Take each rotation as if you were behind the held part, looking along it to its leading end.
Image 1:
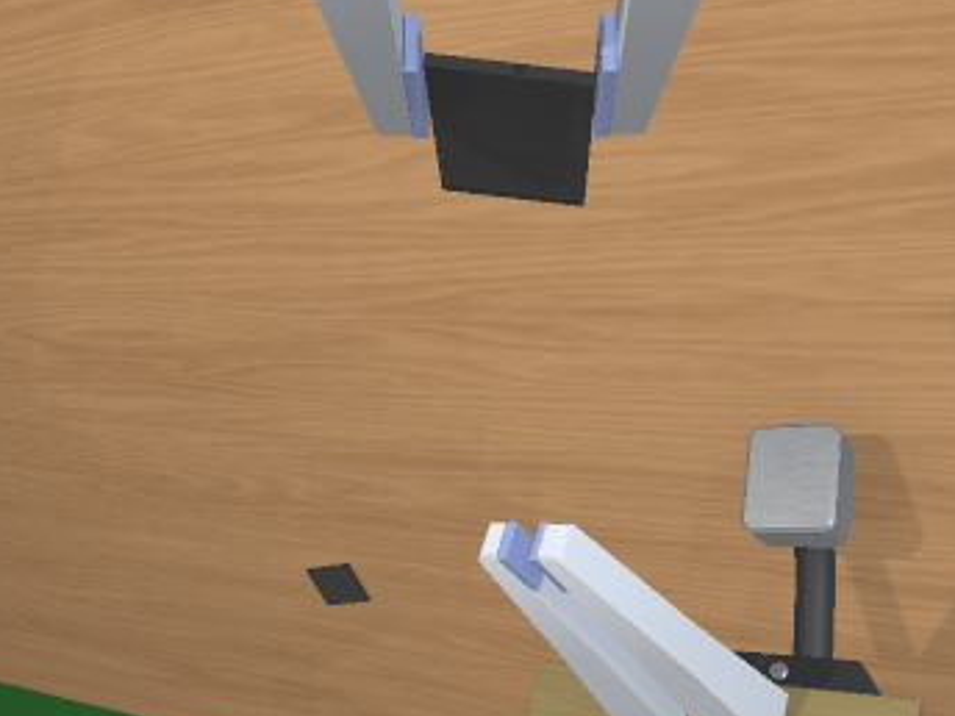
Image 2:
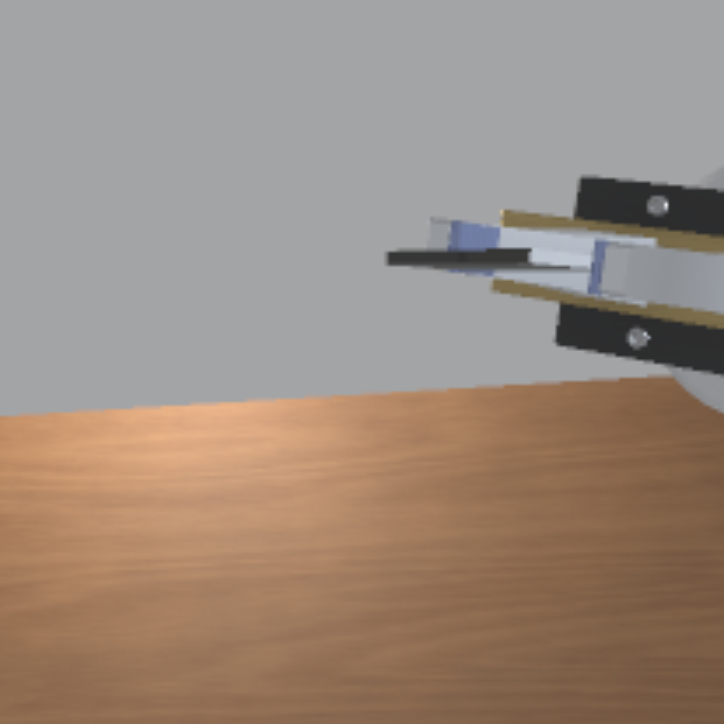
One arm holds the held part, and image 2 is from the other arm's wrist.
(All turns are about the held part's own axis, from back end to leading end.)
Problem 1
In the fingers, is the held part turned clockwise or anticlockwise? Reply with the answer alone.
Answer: Clockwise
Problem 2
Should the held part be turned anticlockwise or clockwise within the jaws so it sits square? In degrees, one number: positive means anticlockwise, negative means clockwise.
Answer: 8
